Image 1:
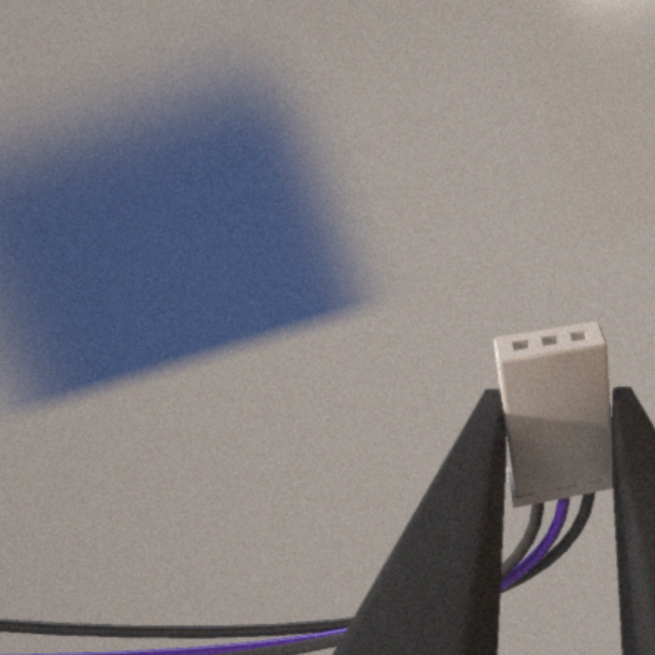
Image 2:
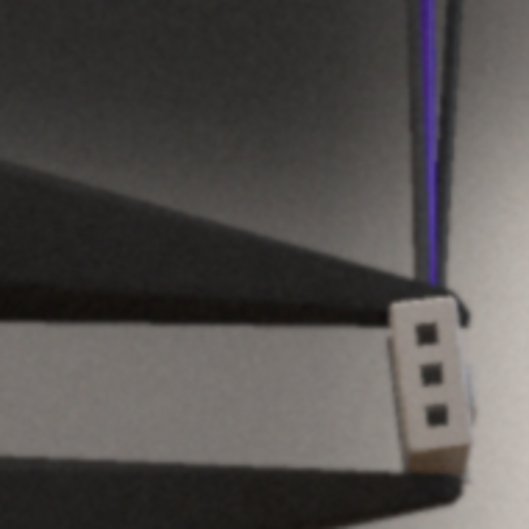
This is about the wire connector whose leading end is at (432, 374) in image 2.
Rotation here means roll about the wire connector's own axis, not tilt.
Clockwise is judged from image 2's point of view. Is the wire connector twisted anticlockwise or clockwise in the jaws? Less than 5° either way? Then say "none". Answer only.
anticlockwise
